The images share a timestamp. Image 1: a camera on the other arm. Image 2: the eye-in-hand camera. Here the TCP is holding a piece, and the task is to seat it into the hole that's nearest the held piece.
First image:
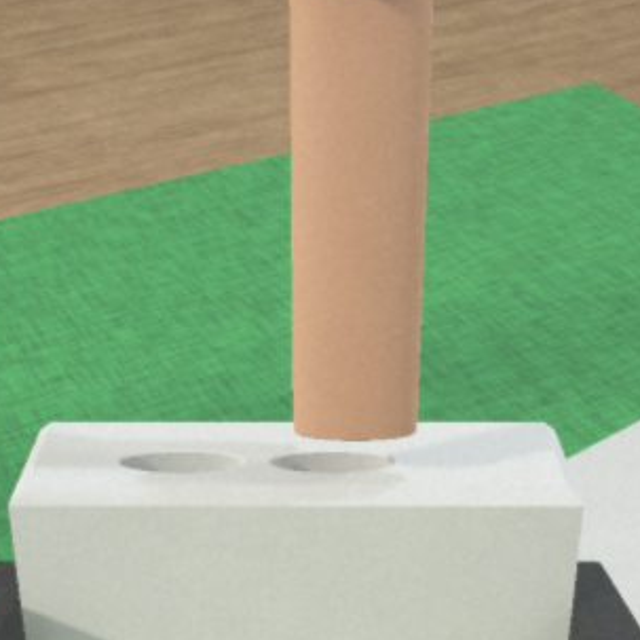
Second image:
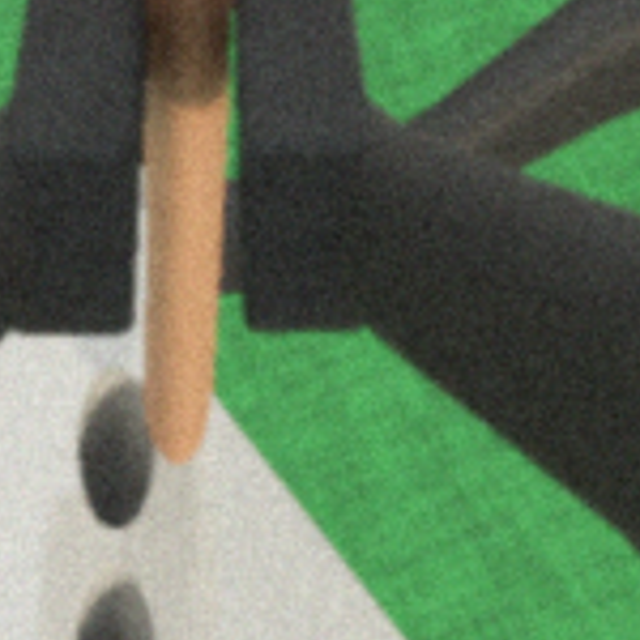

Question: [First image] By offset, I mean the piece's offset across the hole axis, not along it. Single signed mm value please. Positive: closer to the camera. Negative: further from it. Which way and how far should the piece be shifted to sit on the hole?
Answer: -4

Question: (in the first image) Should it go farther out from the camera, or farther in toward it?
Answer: Farther out from the camera, 4 mm.

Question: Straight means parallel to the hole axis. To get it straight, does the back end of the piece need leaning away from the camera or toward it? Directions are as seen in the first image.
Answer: Toward the camera

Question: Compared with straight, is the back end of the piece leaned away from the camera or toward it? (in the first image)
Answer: Away from the camera

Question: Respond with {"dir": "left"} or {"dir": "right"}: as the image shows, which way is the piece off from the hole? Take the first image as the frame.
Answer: {"dir": "right"}
